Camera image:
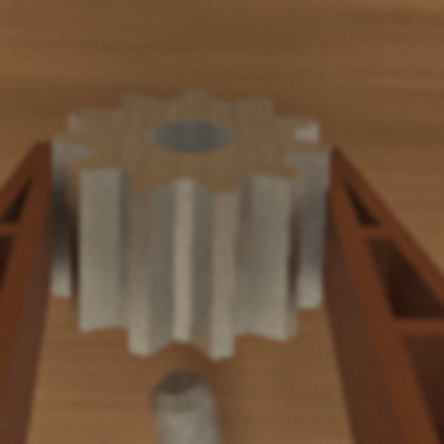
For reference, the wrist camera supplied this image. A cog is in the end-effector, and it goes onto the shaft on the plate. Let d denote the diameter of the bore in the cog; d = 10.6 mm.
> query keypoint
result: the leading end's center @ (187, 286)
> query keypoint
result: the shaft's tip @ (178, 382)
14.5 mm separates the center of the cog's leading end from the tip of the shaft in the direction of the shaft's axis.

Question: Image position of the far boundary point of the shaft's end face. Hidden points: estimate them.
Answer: (175, 371)

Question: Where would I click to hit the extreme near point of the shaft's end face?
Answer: (180, 395)

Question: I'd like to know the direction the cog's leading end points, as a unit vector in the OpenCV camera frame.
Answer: [-0.02, 0.97, 0.25]

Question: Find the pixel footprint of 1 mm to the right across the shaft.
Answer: 7.6

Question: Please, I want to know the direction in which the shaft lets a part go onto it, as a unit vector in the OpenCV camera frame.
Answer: [0.18, 0.94, 0.29]

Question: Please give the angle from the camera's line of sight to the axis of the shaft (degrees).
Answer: 56

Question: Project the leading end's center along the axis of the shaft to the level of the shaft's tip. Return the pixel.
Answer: (207, 382)

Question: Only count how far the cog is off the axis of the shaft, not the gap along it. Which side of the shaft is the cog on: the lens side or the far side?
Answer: the lens side

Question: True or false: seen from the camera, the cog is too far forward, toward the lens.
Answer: True

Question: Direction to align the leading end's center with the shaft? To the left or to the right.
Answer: Left

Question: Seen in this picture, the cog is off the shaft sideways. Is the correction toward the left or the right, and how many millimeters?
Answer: Toward the left, 3.8 mm

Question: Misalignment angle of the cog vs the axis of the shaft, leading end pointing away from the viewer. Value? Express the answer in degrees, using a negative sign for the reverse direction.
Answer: -1
